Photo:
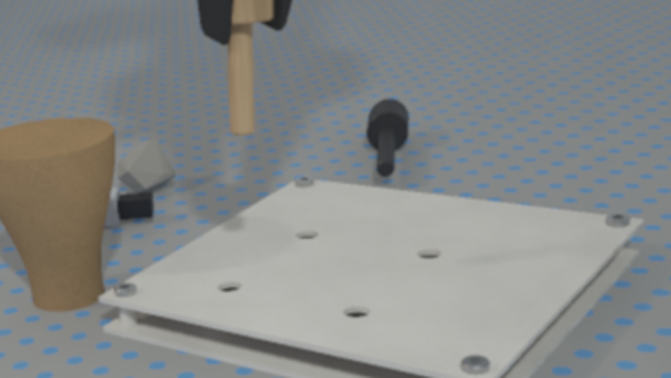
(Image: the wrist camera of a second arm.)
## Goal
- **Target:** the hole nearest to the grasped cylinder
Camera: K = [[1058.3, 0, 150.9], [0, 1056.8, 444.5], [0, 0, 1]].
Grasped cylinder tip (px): (242, 134)
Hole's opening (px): (229, 286)
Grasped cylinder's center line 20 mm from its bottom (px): (240, 51)
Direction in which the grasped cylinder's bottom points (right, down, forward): [0.06, 0.90, 0.44]
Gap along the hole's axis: 43.1 mm
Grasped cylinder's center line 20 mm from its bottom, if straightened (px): (237, 53)
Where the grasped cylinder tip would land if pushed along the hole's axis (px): (252, 288)
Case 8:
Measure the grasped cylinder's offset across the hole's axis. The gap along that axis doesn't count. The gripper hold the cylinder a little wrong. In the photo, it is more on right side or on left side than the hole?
Right side
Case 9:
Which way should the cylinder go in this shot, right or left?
It should go left.
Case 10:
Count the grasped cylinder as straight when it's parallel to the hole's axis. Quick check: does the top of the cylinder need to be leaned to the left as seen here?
Yes.
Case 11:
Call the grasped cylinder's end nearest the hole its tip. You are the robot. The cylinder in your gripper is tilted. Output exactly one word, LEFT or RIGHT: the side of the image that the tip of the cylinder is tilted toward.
LEFT
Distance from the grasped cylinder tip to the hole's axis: 6.9 mm
